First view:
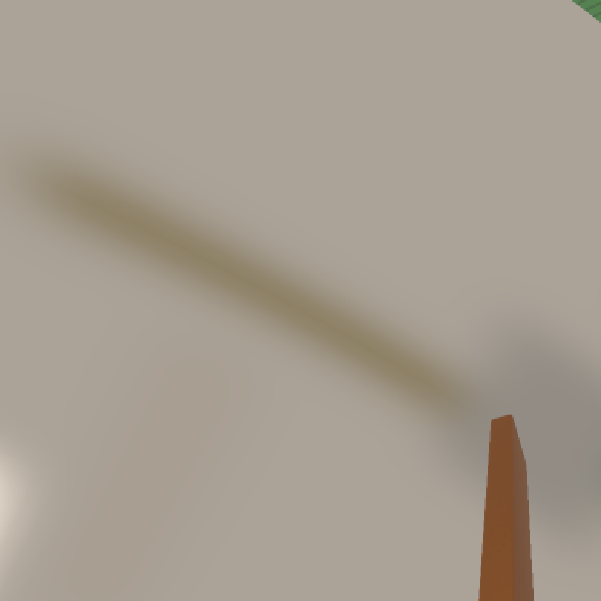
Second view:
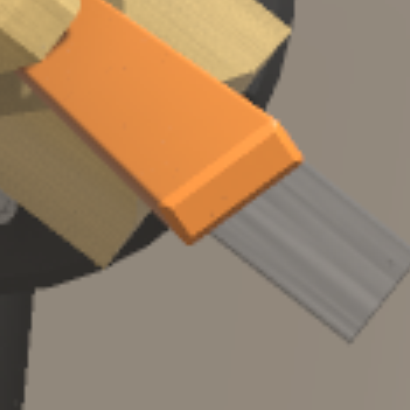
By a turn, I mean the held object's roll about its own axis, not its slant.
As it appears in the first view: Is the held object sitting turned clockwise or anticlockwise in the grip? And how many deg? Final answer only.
Anticlockwise, 15.8 degrees
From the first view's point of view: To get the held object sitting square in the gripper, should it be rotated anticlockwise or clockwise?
Clockwise
